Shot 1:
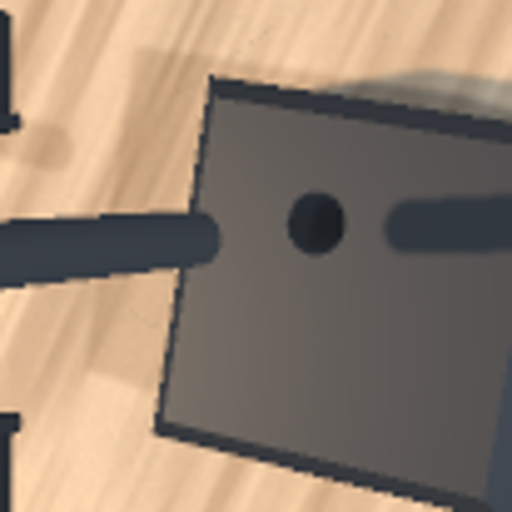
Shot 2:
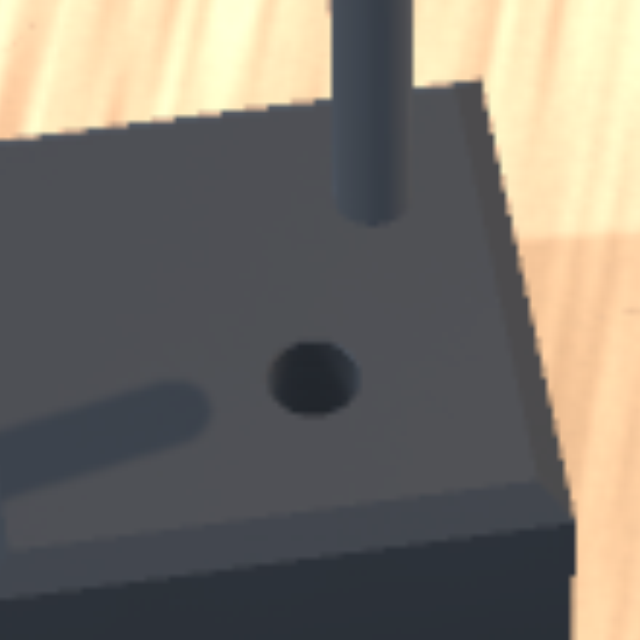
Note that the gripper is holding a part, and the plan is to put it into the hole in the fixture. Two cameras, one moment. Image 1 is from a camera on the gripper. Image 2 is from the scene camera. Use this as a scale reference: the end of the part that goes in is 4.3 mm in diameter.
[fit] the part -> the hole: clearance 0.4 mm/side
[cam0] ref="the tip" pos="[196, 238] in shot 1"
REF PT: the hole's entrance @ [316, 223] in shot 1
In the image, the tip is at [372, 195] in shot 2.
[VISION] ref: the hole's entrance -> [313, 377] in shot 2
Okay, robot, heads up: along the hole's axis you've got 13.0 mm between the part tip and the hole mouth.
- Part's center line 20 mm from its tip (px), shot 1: [41, 251]
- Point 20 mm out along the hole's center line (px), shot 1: [198, 215]
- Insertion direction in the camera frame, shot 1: [0.39, 0.00, 0.92]
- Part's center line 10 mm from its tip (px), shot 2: [371, 71]
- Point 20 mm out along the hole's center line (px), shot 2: [310, 155]
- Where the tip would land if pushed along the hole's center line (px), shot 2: [373, 338]
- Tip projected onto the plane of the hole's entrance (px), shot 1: [271, 241]

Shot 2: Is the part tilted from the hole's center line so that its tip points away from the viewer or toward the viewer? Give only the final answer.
Toward

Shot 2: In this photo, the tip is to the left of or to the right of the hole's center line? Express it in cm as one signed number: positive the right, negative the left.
0.3

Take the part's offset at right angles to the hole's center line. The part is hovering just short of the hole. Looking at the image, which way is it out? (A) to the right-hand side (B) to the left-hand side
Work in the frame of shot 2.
A

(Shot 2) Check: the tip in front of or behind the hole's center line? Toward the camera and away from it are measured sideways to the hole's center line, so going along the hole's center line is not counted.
Behind

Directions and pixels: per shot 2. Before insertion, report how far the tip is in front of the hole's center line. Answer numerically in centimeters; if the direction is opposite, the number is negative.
-0.3
